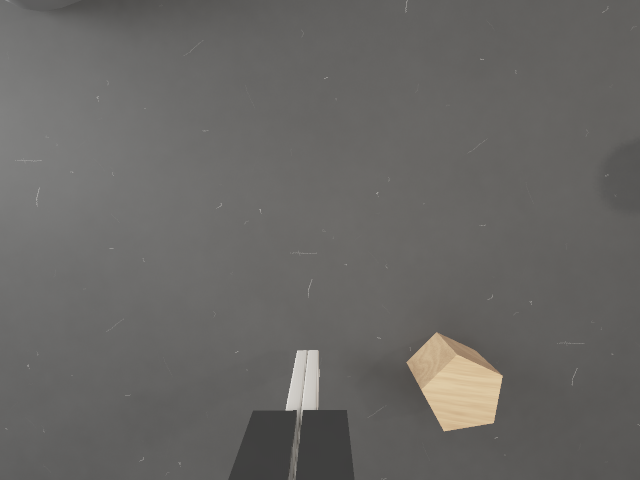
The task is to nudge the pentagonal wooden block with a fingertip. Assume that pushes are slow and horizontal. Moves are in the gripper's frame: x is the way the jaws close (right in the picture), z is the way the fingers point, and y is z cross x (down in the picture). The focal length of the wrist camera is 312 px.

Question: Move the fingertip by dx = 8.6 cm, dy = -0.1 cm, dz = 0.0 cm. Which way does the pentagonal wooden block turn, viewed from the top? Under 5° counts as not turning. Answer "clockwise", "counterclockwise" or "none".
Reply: clockwise

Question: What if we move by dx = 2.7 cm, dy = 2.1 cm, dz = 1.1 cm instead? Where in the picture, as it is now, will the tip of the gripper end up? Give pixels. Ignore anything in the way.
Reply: (356, 386)

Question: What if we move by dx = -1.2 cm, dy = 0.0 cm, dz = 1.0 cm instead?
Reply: (288, 352)
